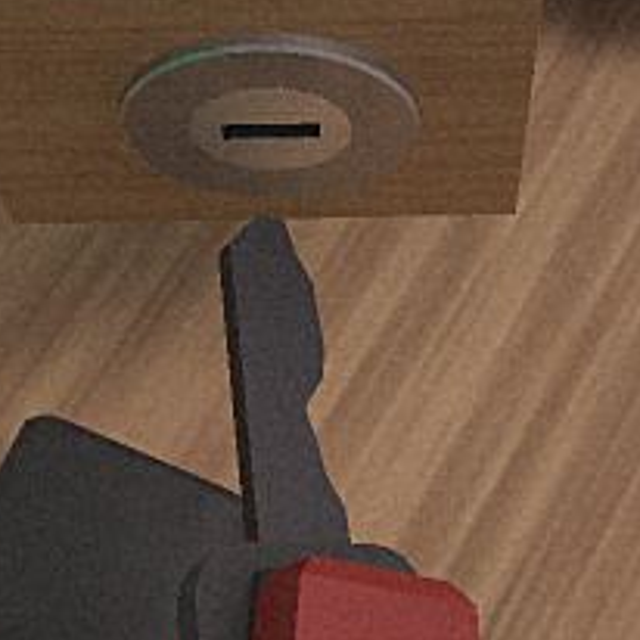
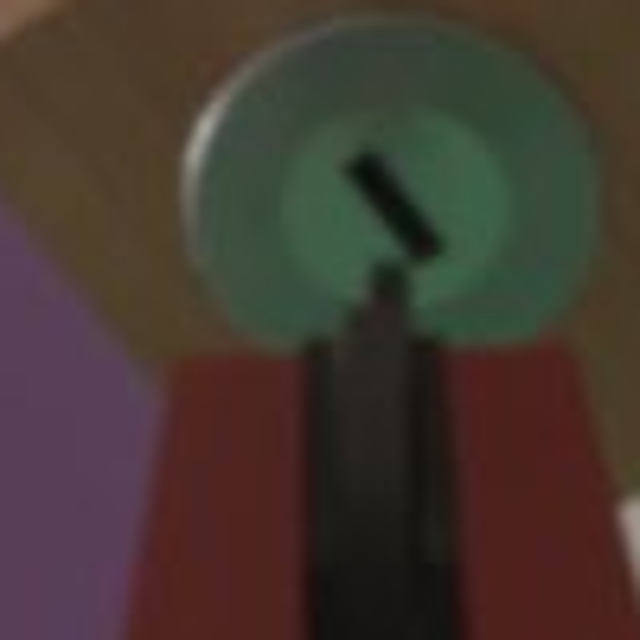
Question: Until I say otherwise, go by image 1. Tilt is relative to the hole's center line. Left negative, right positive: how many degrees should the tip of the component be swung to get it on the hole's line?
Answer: 7°
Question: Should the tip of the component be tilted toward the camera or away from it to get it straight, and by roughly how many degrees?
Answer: Away from the camera, 2°
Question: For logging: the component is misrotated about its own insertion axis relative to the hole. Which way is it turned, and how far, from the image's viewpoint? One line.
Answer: clockwise 33 degrees
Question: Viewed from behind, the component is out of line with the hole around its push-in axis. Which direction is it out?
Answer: Clockwise
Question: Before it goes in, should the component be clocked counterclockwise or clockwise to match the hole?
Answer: counterclockwise
